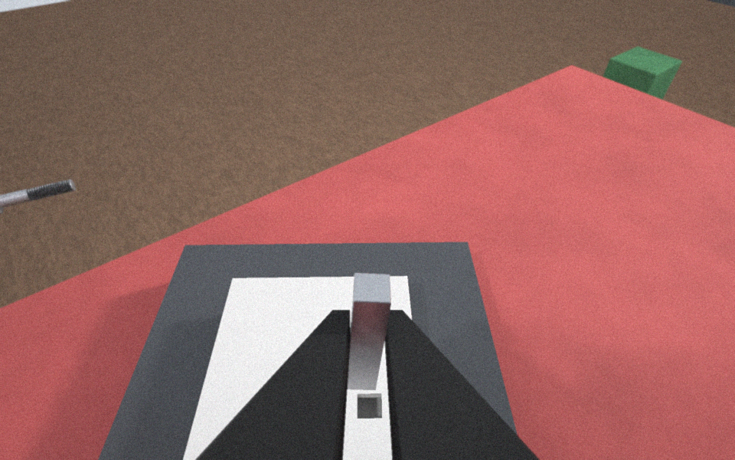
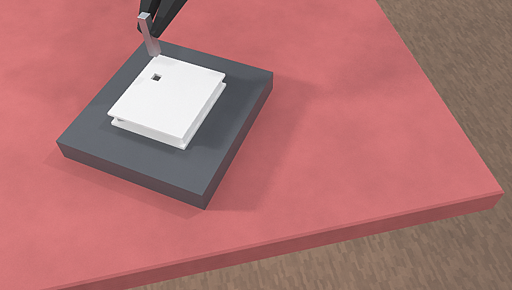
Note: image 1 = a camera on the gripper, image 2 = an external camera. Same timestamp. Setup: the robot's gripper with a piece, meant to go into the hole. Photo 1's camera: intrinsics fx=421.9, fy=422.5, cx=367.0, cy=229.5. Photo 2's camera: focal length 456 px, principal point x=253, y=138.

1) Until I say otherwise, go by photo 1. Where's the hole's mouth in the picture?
x=369, y=405

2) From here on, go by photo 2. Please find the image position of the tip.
x=155, y=53

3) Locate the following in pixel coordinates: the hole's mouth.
x=156, y=77

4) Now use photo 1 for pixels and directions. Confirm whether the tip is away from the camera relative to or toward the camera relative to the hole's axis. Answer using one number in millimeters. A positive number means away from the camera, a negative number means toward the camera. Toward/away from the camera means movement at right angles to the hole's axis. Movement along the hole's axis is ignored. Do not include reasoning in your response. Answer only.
-3.0

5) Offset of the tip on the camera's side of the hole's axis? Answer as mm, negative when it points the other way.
+3.0

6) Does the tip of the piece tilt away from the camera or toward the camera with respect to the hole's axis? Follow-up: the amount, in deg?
0 degrees

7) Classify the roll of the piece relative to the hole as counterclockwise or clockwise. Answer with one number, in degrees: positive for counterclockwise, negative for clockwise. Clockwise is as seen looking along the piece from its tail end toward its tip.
-1

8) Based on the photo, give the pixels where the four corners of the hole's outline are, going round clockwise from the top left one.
x=357, y=393, x=381, y=393, x=382, y=418, x=357, y=418

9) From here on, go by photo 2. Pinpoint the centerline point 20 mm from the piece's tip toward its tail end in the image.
x=149, y=35

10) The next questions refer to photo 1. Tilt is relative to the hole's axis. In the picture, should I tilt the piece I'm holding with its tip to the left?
No

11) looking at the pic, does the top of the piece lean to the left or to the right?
right

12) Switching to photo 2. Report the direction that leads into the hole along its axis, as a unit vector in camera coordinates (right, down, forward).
[0.01, 0.62, 0.78]

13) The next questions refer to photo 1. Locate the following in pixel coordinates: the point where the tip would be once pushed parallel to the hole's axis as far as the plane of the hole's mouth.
x=362, y=415

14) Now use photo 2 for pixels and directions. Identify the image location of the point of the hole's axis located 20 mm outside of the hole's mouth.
x=152, y=60

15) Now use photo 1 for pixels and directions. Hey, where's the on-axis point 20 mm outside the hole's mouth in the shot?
x=369, y=376

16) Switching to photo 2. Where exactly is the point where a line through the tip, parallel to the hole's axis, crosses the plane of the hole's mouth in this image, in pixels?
x=160, y=75

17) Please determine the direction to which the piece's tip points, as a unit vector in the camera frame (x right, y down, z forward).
[0.08, 0.64, 0.76]

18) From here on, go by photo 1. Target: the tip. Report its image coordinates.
x=361, y=376

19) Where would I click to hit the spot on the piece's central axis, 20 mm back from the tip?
x=366, y=337

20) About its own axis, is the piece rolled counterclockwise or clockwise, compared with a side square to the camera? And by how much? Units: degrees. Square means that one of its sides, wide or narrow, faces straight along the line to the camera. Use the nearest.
6 degrees counterclockwise
